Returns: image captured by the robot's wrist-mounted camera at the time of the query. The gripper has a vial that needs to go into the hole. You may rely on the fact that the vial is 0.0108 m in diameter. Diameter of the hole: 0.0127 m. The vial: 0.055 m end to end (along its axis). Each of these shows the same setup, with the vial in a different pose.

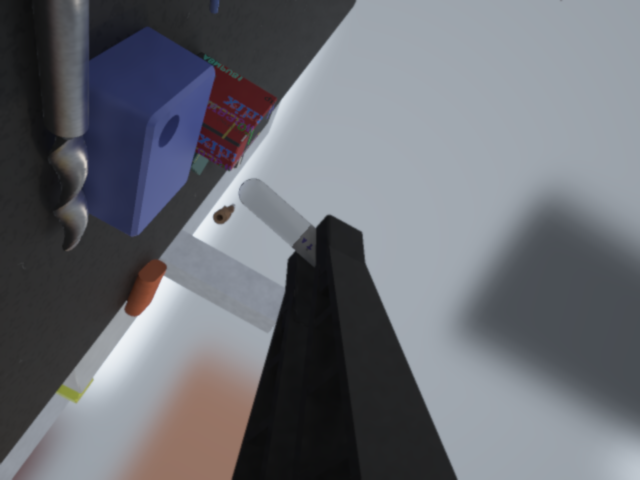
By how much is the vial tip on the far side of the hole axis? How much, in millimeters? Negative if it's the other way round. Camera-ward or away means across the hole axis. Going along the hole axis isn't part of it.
+4.2

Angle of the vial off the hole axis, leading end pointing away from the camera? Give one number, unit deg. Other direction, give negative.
+3

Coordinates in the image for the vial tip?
[242, 183]

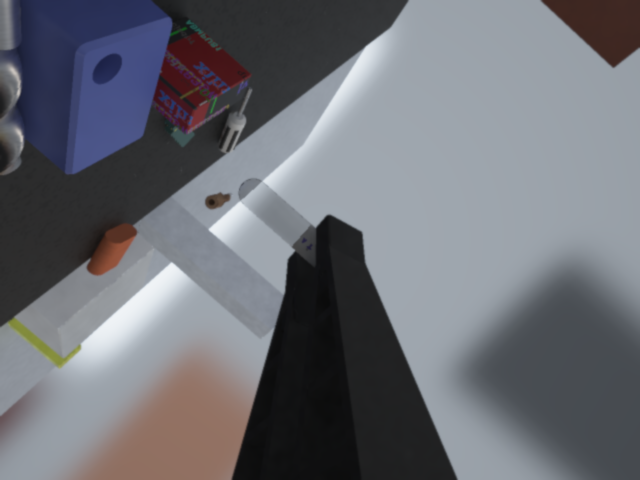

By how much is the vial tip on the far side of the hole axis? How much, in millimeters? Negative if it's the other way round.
+4.6

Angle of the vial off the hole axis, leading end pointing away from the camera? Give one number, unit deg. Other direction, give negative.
0

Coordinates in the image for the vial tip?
[242, 183]

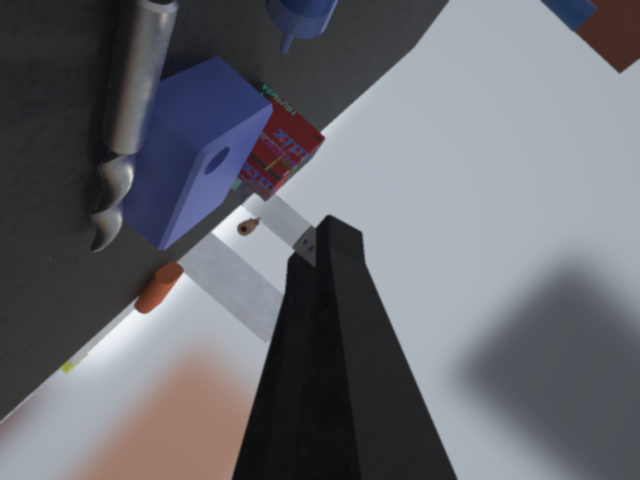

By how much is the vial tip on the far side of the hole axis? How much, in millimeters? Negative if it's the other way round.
+2.0

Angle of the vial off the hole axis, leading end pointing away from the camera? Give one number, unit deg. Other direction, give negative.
-4

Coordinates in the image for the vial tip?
[241, 185]

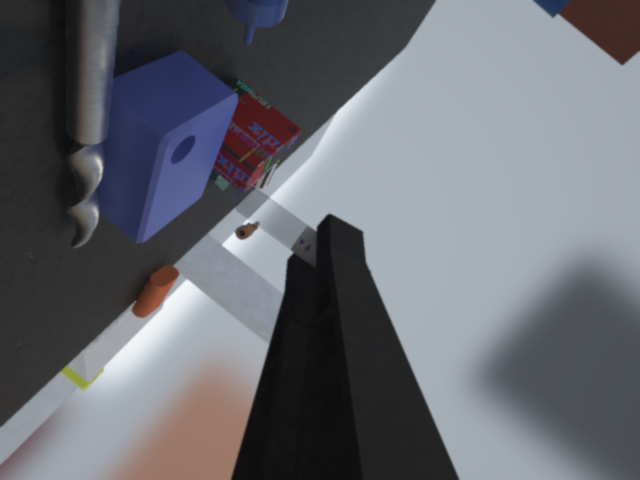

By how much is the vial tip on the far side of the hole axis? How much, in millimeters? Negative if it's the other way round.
+2.7

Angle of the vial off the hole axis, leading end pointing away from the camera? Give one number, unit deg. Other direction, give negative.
+2

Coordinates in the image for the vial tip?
[237, 192]

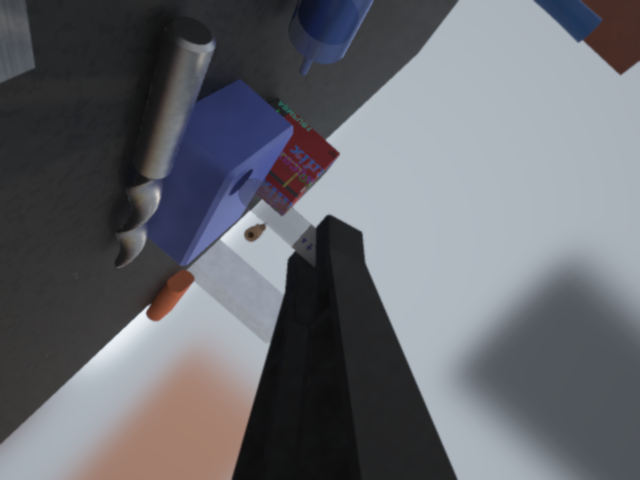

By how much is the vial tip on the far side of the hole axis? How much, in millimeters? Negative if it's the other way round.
0.0

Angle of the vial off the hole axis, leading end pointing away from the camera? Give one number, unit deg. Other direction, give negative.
0

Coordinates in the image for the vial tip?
[242, 183]

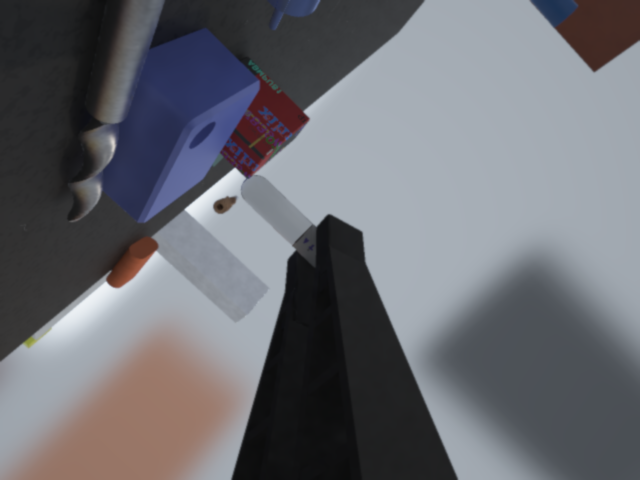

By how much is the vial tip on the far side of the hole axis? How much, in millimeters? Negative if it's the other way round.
+1.2

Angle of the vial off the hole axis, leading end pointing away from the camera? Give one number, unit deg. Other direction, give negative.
0

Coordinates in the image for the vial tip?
[245, 179]

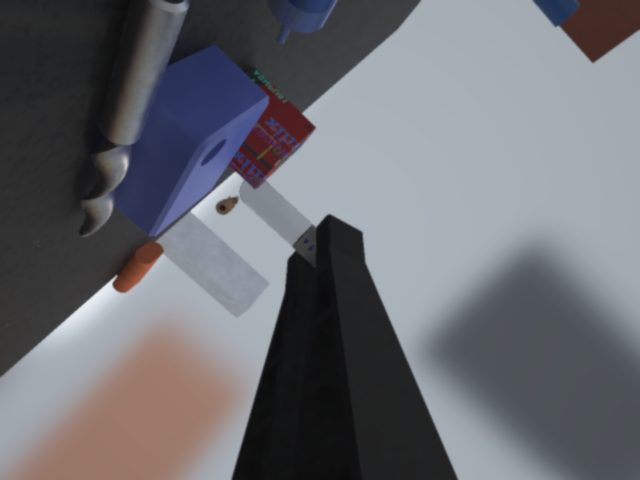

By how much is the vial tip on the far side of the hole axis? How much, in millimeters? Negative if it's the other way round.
-0.1

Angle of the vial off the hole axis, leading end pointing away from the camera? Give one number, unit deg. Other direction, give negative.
0

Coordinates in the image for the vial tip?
[243, 181]

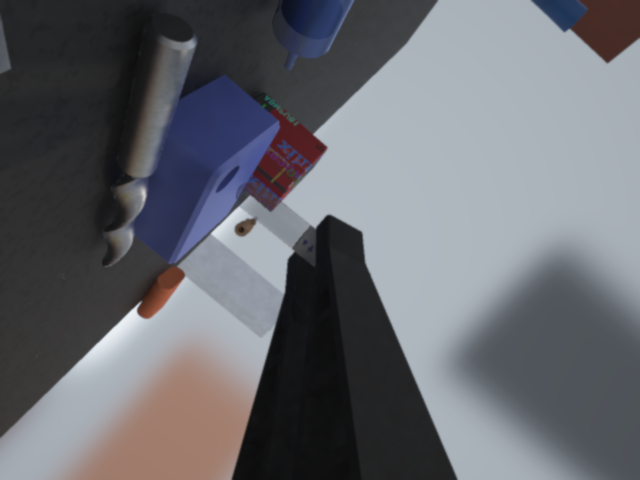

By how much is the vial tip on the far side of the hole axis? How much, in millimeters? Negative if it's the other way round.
-1.4

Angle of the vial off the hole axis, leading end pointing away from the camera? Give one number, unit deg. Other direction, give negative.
-2

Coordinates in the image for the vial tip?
[239, 187]
